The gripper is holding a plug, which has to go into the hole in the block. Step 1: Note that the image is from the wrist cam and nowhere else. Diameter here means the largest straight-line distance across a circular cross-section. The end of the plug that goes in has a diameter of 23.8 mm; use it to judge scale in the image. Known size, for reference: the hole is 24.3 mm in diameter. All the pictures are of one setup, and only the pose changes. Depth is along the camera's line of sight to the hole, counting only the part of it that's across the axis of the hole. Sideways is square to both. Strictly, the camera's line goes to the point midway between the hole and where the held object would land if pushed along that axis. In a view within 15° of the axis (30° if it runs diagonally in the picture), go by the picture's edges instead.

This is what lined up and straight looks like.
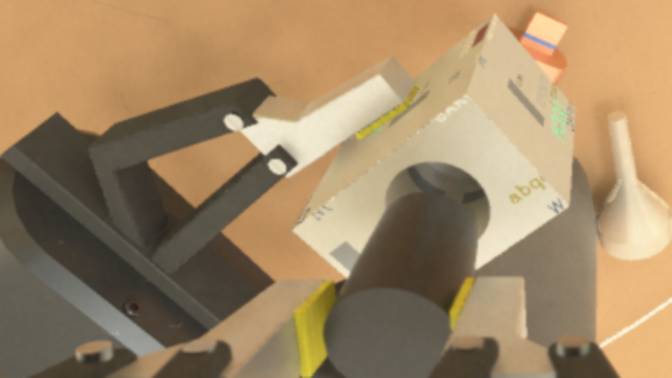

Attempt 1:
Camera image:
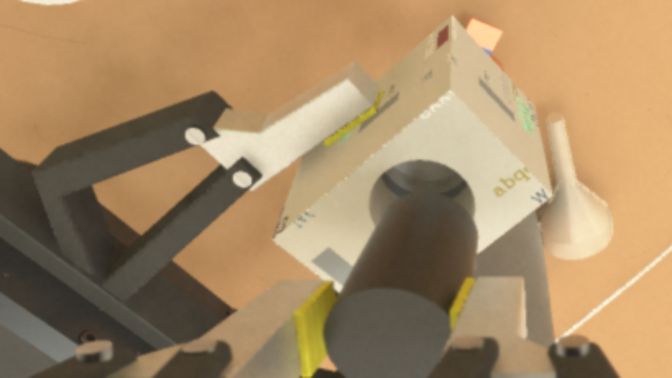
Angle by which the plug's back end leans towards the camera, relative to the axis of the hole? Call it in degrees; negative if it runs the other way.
-2
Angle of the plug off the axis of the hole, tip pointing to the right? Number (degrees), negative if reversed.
+8
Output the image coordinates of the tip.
(429, 234)

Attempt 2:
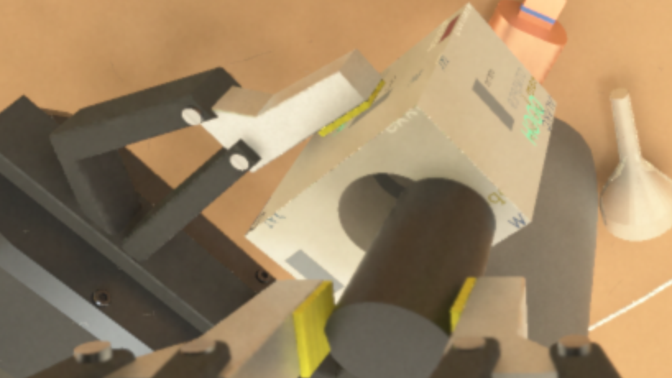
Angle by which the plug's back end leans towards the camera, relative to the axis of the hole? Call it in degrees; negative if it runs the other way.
-7
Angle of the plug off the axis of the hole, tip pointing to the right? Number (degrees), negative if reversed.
+2
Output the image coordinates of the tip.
(447, 216)

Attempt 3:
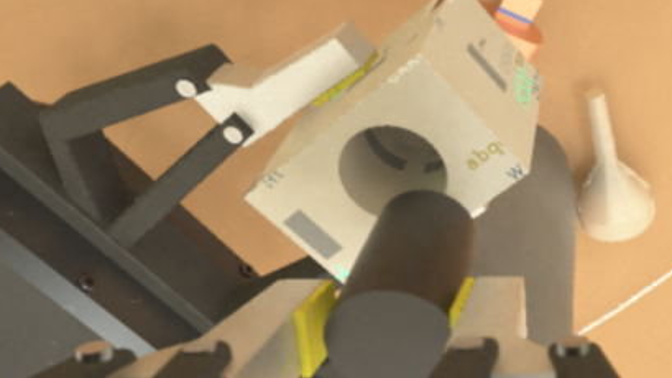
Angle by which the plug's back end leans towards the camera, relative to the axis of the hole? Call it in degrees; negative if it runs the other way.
-1
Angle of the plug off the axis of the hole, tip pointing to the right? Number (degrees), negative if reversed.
-1
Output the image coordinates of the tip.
(427, 232)

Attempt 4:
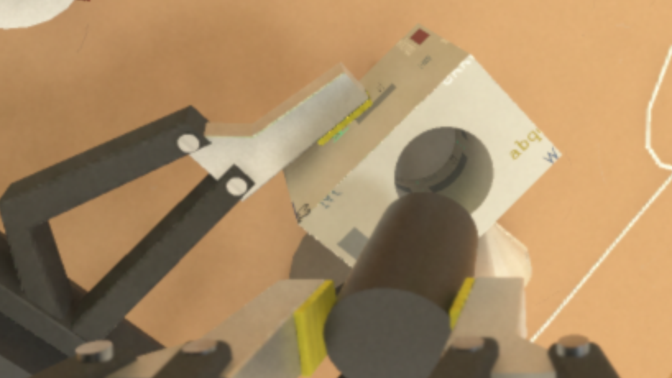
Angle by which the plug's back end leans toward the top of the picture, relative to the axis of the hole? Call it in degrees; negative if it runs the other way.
-10
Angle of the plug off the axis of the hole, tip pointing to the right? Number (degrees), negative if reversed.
+23
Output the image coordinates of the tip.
(429, 234)

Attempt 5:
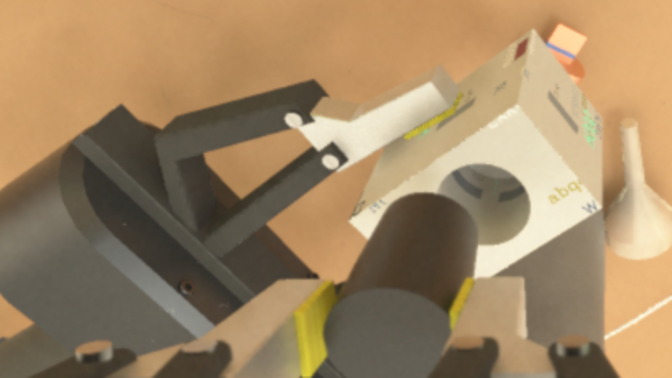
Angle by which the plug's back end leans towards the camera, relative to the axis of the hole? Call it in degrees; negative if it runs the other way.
0
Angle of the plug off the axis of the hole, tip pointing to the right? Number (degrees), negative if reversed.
0
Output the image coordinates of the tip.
(429, 234)

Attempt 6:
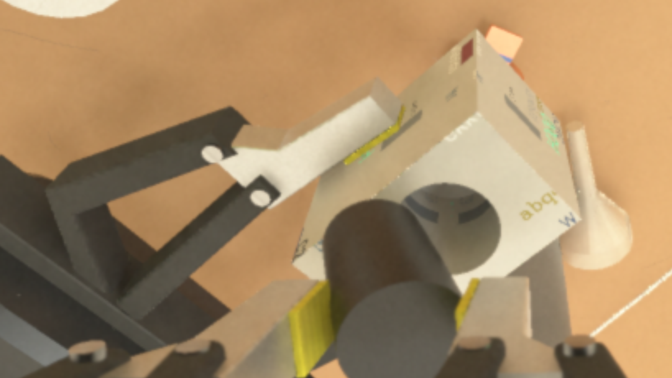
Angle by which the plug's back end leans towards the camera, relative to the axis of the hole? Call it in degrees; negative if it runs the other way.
+5
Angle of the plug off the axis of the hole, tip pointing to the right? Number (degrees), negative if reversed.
-14
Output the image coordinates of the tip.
(374, 243)

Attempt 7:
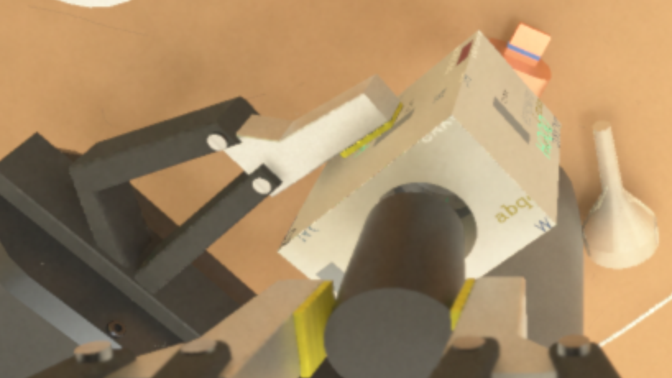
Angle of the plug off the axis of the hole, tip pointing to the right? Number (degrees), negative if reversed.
-4
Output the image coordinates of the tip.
(414, 234)
